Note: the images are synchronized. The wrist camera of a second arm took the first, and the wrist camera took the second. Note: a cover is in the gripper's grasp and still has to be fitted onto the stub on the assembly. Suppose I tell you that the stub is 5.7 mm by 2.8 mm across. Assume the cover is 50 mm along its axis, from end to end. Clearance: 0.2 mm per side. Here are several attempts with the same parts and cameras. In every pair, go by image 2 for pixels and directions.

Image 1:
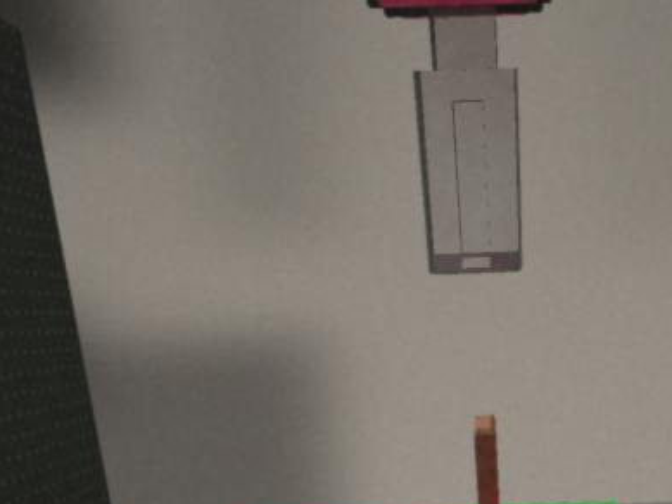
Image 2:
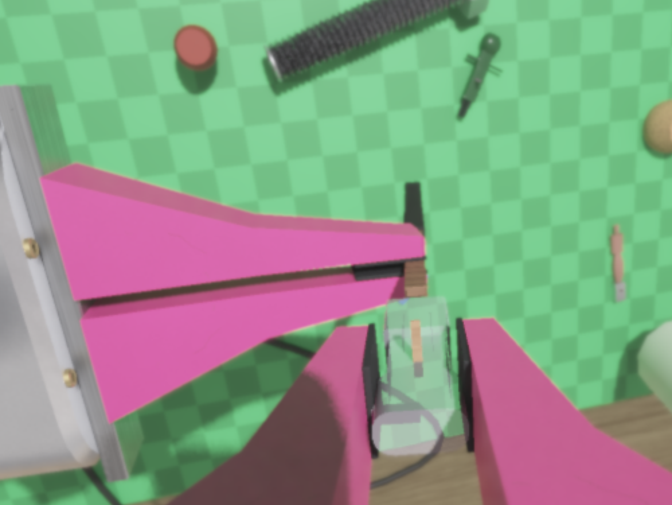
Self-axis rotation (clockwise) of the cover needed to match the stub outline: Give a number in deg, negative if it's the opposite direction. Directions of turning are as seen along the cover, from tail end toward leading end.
0
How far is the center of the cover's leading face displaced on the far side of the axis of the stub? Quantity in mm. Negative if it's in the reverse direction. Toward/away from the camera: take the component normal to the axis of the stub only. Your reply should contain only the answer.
0
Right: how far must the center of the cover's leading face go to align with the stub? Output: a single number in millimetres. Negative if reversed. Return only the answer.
0
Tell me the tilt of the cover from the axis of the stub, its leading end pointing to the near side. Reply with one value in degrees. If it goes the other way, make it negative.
0
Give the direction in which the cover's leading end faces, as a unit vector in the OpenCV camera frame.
[-0.03, -0.40, 0.92]

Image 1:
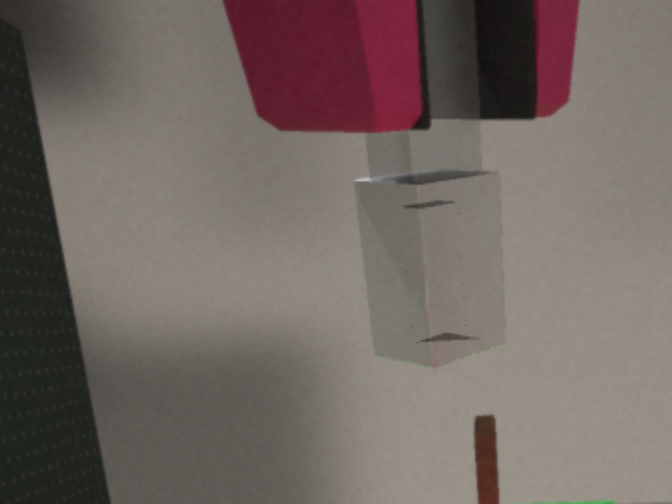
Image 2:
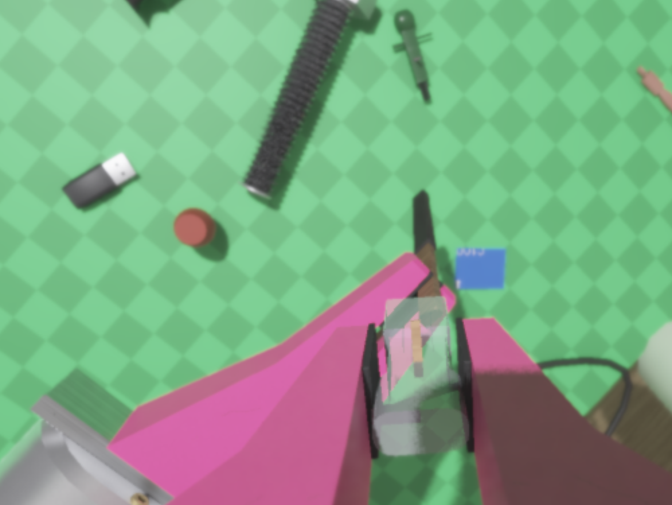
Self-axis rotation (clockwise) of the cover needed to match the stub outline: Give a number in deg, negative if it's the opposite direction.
-41
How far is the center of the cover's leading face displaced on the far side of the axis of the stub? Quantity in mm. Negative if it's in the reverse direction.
-3
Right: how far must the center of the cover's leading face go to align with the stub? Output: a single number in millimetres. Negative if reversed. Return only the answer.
3
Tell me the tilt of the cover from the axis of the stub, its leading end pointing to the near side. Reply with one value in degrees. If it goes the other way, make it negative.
0
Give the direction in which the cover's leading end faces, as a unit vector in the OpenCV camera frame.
[-0.03, -0.40, 0.92]

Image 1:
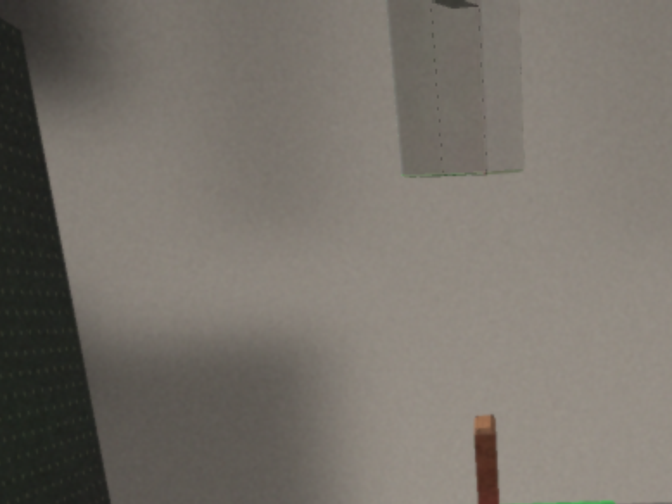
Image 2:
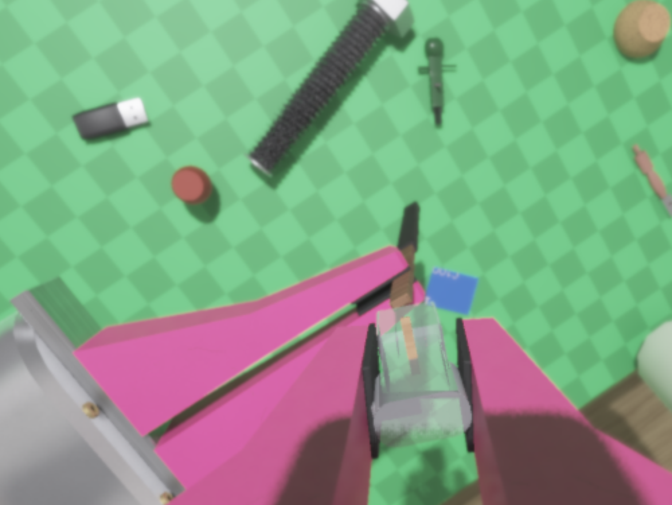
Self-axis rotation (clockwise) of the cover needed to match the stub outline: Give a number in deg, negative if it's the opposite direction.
-20
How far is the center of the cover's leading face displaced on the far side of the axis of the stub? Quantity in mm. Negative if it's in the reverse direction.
-3
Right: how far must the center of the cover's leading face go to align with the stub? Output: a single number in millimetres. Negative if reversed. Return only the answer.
-3
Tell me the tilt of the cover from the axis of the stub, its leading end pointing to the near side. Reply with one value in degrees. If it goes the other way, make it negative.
-3
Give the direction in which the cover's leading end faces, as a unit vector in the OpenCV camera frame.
[-0.08, -0.32, 0.94]

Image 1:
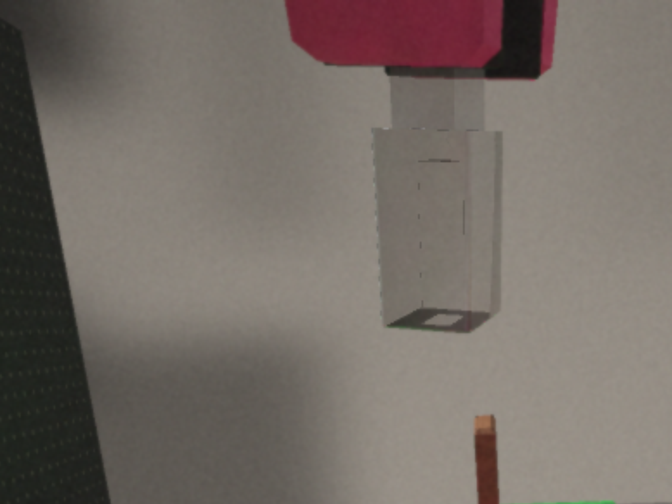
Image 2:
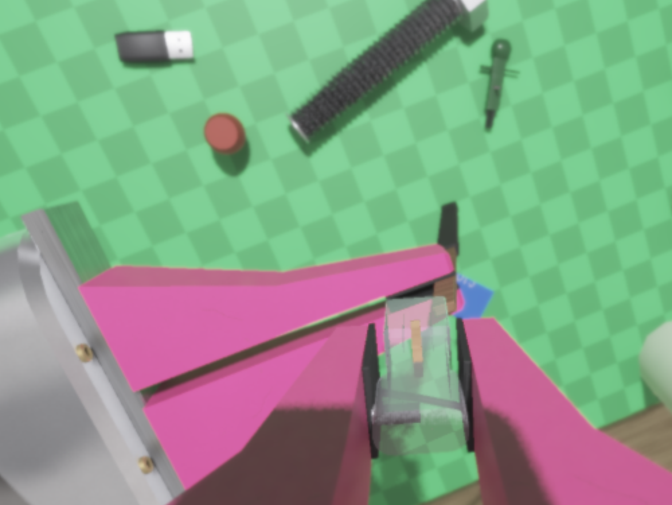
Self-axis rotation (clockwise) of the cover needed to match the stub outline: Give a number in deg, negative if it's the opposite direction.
-15
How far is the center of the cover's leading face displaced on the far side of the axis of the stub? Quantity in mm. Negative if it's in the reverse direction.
-2
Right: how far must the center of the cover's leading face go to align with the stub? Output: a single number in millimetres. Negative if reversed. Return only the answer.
6
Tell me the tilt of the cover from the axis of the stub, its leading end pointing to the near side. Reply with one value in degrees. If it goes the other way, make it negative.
2
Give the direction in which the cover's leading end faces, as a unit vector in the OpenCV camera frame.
[-0.03, -0.40, 0.92]
